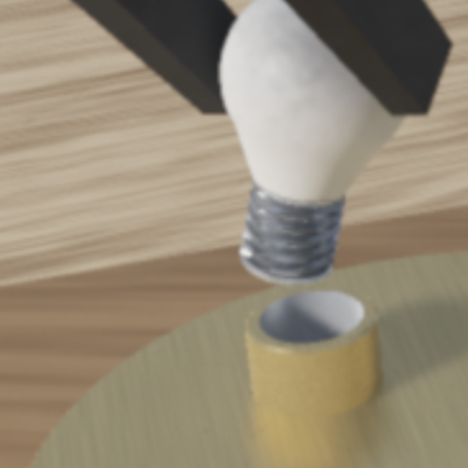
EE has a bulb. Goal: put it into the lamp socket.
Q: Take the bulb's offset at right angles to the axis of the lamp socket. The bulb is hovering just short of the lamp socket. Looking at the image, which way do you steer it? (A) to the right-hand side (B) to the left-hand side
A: A
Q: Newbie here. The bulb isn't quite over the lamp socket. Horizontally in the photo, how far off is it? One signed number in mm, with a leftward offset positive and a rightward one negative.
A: +2 mm
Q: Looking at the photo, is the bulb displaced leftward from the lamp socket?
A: Yes
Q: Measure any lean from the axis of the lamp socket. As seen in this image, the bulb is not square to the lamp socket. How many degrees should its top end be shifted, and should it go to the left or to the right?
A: 14 degrees, to the left
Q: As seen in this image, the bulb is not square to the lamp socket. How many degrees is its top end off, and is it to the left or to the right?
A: 14 degrees, to the right
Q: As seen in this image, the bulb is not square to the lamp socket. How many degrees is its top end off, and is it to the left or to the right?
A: 14 degrees, to the right
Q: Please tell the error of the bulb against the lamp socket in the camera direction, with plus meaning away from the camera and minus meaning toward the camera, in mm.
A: -1 mm
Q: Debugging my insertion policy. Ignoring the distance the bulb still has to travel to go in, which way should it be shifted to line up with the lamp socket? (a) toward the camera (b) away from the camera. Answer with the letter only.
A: b
